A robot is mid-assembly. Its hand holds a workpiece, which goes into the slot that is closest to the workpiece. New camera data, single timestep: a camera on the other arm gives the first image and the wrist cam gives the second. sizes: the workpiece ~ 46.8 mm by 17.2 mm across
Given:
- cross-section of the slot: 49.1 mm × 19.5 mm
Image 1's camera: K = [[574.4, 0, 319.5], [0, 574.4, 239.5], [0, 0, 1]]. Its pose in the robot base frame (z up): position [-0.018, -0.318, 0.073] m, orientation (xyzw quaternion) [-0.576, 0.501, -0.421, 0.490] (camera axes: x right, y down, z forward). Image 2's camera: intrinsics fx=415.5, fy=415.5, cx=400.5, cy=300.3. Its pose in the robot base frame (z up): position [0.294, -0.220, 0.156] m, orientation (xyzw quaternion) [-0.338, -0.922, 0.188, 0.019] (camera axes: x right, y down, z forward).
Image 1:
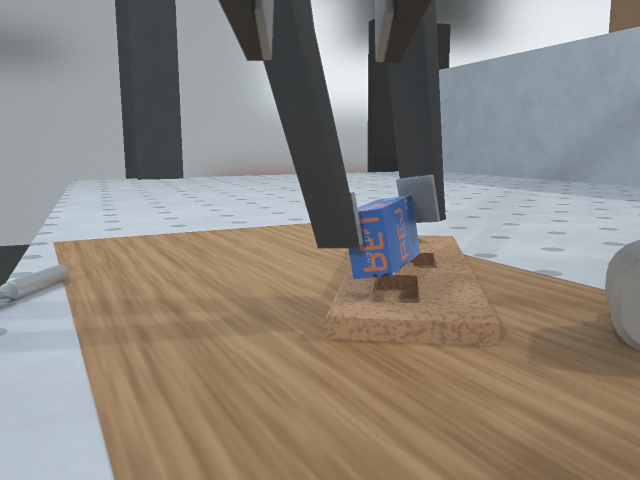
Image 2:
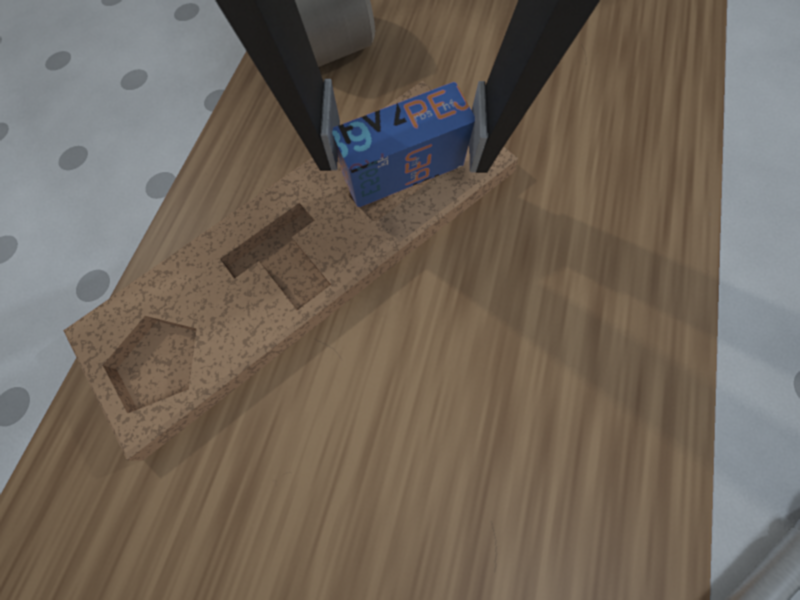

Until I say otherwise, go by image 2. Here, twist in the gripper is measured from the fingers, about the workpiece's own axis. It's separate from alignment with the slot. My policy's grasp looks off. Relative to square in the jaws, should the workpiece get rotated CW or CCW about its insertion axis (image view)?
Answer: CW
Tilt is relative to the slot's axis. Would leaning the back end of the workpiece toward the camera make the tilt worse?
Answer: Yes
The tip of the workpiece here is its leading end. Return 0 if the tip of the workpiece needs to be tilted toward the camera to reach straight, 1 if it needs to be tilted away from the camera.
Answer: 0
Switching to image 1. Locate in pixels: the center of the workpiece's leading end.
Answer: x=389, y=264
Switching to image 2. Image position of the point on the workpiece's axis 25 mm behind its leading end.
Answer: x=403, y=129
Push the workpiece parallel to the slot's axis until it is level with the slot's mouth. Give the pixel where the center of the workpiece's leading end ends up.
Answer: x=405, y=183
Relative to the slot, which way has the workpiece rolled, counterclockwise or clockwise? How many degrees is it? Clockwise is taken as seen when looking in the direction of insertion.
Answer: clockwise, 16 deg
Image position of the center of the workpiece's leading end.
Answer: x=403, y=168
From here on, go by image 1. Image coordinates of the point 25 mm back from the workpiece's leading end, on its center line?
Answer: x=380, y=209
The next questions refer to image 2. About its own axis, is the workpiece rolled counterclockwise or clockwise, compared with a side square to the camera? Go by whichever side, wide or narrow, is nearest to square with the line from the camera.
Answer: counterclockwise
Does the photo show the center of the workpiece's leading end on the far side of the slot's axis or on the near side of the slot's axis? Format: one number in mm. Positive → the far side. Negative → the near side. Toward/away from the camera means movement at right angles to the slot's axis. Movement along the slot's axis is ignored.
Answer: -4.2
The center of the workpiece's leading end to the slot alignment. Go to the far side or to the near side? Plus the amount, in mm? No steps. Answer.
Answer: far side, 4.2 mm
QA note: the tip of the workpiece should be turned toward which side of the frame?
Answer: Right
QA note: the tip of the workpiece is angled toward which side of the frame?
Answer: Left
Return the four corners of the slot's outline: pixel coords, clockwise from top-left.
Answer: x=346, y=193, x=433, y=130, x=463, y=156, x=374, y=223
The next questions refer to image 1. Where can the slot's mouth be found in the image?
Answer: x=396, y=287
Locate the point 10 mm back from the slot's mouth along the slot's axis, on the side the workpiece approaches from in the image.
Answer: x=396, y=265
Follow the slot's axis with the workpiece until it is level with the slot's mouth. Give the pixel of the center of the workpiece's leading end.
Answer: x=388, y=285
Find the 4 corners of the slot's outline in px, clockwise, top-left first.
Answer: x=376, y=274, x=417, y=275, x=419, y=303, x=370, y=301
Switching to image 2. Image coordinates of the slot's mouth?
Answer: x=405, y=175
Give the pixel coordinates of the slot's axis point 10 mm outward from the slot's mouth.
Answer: x=403, y=159
